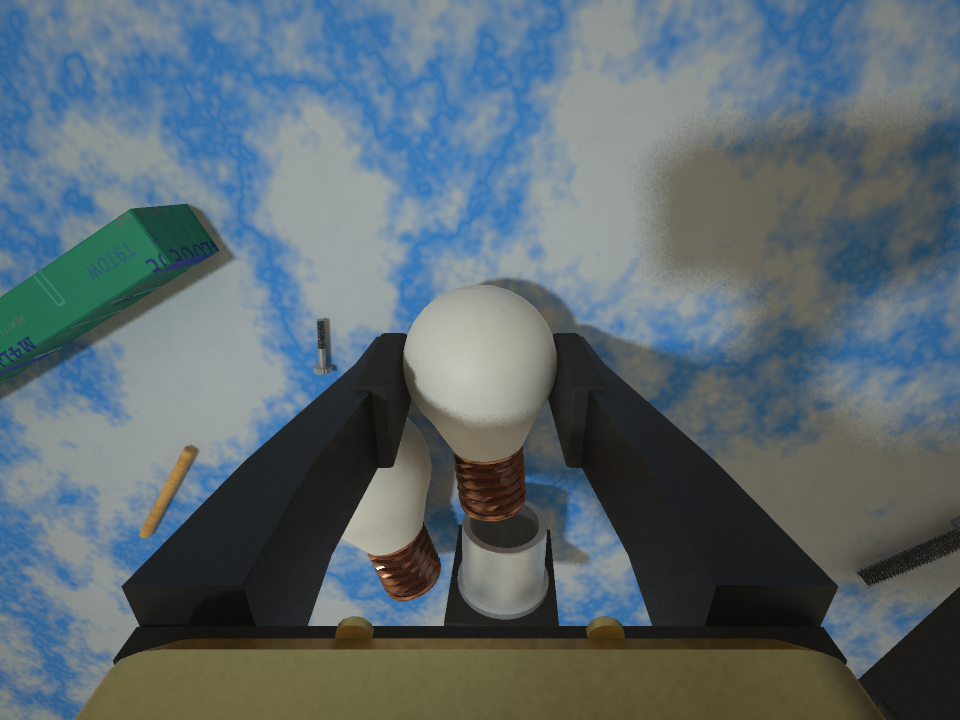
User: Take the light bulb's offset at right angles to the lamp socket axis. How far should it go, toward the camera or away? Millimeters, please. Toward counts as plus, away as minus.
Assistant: +1 mm
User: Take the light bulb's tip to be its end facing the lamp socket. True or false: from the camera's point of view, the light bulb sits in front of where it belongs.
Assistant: False
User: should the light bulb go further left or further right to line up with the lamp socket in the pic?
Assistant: further right
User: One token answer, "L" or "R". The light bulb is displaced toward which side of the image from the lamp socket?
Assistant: L
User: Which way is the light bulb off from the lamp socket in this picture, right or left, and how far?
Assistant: Left, 5 mm
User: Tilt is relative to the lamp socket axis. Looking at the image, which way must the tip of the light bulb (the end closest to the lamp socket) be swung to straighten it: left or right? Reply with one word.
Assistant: left
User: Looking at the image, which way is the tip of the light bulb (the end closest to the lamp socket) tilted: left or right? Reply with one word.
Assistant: right
